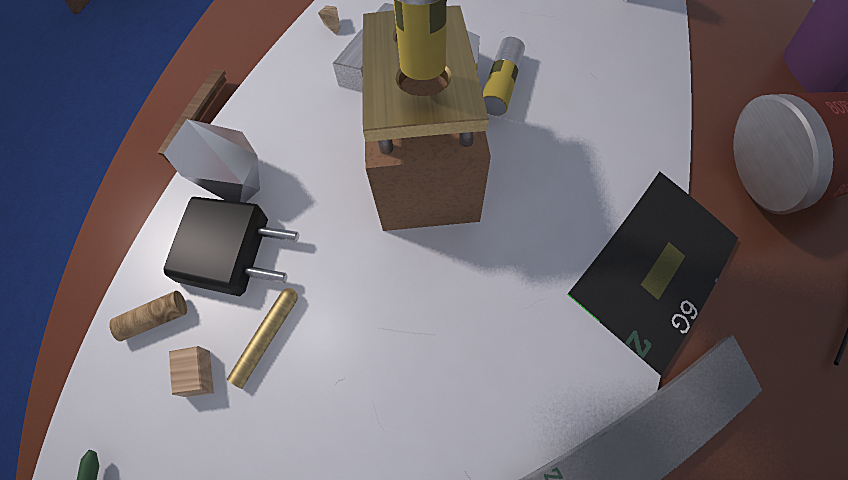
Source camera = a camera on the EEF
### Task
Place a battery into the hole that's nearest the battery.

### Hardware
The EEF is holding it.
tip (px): (422, 65)
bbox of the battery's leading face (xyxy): [400, 50, 445, 81]
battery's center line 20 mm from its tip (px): (420, 15)
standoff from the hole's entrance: 8.6 mm
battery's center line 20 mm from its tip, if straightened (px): (420, 14)
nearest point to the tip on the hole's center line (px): (422, 57)
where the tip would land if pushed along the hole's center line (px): (424, 84)
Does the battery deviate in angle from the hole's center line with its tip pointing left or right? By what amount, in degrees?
left, 1°
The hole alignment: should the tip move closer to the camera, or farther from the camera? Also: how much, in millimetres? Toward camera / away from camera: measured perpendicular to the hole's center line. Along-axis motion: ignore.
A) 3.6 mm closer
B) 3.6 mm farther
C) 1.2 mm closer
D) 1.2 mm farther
B
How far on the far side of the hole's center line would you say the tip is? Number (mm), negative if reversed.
-3.6
